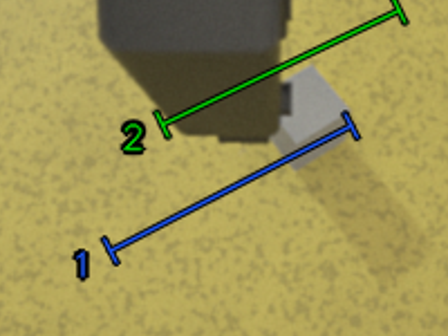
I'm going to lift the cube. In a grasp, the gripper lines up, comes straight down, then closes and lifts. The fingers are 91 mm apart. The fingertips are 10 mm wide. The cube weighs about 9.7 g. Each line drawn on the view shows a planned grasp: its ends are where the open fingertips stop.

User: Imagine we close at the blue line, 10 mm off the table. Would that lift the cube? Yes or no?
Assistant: No
